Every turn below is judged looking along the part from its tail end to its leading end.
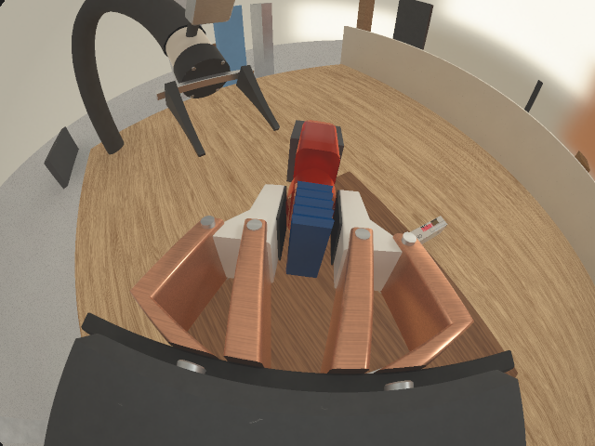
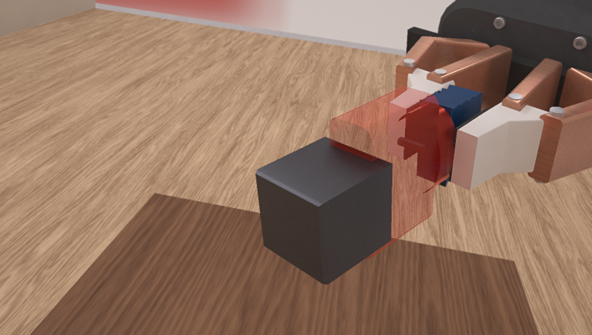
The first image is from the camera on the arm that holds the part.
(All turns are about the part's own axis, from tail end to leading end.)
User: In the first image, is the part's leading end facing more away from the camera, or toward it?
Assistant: away

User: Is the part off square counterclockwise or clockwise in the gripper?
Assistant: clockwise
